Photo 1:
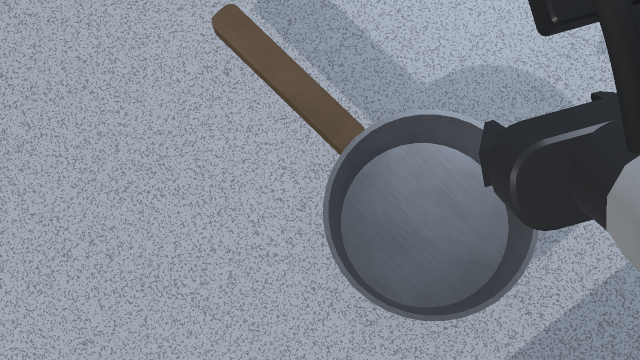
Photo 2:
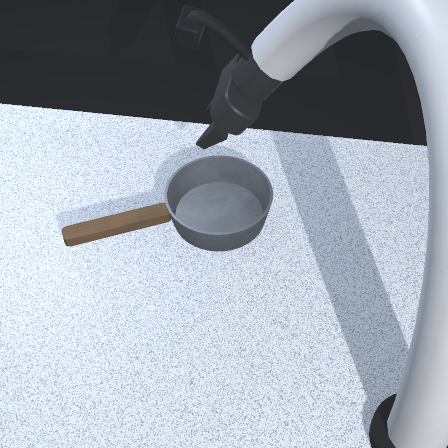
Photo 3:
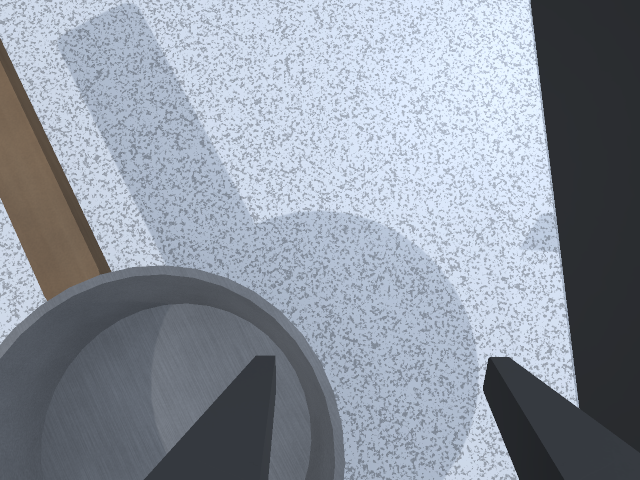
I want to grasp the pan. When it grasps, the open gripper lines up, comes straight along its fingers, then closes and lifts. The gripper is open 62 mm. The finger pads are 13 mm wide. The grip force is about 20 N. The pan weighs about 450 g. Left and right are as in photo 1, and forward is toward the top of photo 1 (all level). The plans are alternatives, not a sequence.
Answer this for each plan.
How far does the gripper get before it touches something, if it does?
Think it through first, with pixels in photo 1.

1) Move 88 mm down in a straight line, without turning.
Path of the gripper's tip: (543, 116) to (512, 154)
Height above the table: 79 mm to -9 mm
After 70 mm, a finger hits the pan at (474, 152).
Answer: About 70 mm

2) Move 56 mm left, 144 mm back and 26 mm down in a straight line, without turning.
Path of the gripper's tip: (543, 116) to (454, 358)
Height above the table: 79 mm to 53 mm
Nothing is in the way.
Answer: All the way

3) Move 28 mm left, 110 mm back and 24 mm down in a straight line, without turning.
Path of the gripper's tip: (543, 116) to (499, 301)
Height above the table: 79 mm to 55 mm
Nothing is in the way.
Answer: All the way
